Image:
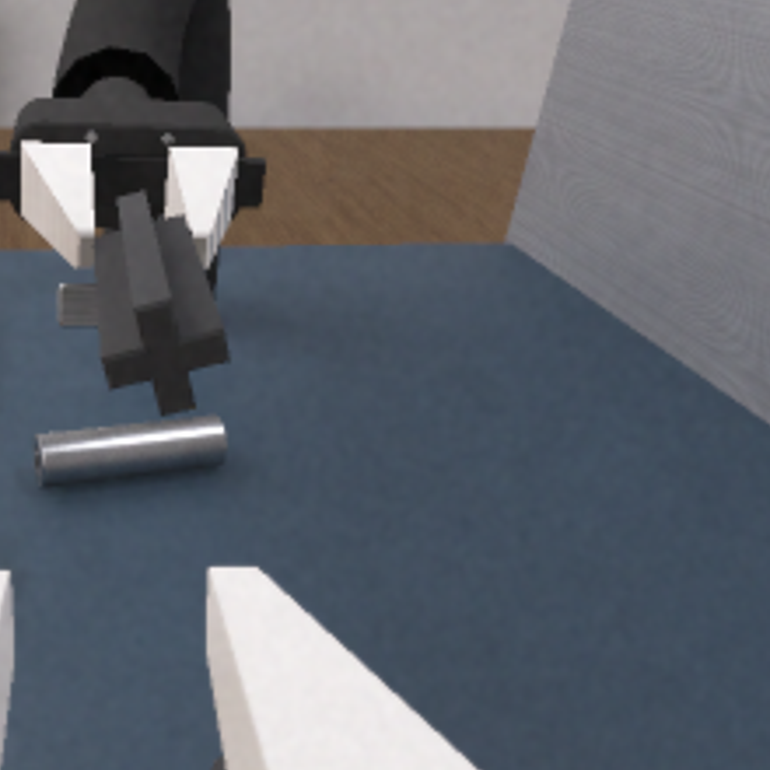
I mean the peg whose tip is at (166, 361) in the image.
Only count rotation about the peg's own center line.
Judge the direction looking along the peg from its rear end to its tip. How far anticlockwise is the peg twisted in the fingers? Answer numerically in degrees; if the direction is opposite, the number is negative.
-16
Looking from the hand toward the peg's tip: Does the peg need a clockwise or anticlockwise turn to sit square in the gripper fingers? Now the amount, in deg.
anticlockwise, 16°
